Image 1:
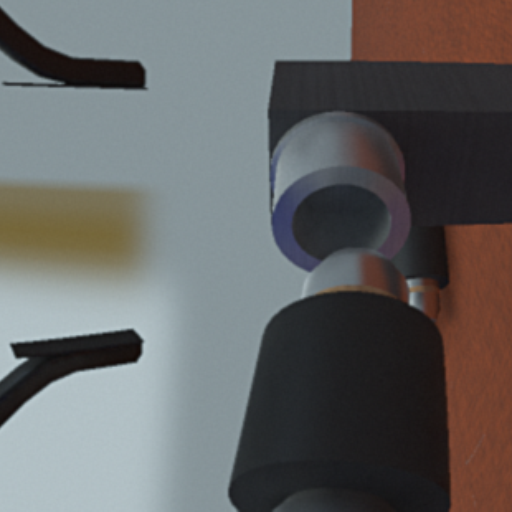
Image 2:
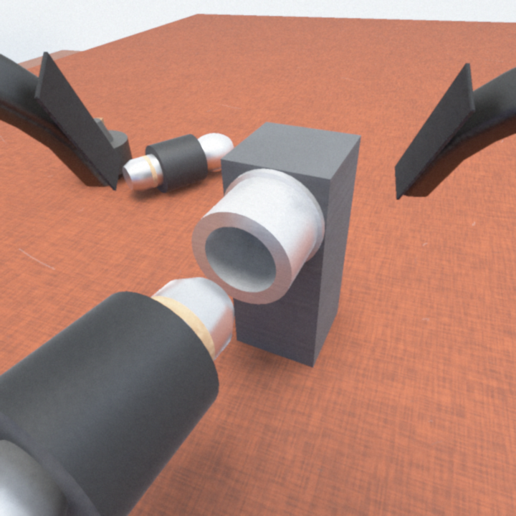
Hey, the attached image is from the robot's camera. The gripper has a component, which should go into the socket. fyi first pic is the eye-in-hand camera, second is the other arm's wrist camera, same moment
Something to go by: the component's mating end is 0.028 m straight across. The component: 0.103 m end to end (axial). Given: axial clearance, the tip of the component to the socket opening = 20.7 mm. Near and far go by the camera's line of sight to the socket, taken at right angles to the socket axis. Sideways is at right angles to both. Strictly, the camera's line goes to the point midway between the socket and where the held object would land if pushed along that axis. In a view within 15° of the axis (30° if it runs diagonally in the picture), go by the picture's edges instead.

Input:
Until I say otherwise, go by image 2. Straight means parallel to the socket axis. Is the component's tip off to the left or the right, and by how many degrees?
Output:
The right, 6°

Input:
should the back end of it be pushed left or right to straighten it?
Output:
right

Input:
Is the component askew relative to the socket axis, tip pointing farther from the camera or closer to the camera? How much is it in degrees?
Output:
Farther, 3°

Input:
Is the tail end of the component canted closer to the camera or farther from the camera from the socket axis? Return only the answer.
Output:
Closer

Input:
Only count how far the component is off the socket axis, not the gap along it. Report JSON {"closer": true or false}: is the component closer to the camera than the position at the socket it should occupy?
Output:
{"closer": false}

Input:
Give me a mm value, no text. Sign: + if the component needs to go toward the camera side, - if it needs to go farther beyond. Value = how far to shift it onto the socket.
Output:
3.8
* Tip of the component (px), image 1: [357, 275]
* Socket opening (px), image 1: [341, 225]
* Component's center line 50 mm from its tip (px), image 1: [345, 437]
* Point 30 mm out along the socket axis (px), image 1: [345, 295]
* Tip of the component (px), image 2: [208, 303]
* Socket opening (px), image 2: [239, 260]
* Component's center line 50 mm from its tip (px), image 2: [94, 415]
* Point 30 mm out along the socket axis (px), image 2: [196, 315]
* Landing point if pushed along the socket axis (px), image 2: [236, 267]
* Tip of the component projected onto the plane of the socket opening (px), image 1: [353, 229]

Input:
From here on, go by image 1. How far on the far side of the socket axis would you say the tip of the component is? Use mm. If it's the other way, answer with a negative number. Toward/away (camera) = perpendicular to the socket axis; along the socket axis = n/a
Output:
1.7
